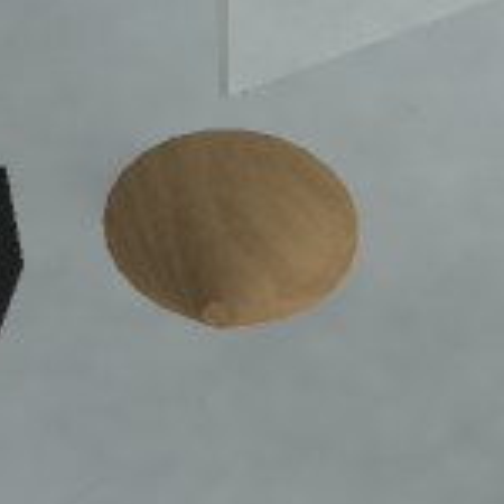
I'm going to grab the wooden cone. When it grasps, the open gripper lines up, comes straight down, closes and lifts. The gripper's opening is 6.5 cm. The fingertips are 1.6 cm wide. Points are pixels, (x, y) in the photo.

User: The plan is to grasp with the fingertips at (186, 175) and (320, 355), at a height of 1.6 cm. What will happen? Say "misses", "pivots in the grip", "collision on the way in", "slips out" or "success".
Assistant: slips out
